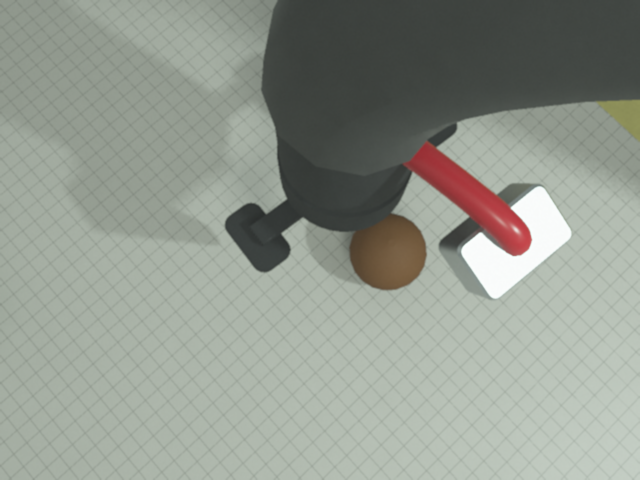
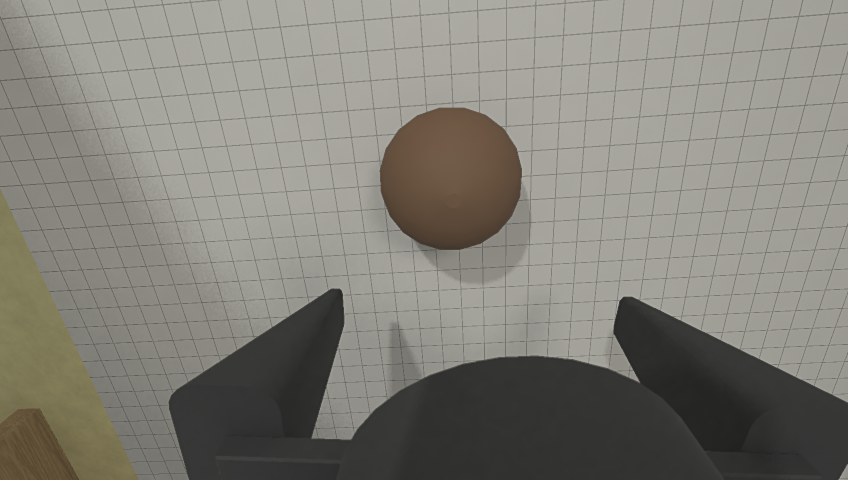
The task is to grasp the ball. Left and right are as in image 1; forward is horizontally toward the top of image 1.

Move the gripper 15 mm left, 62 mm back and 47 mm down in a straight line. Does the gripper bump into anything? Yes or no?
Yes
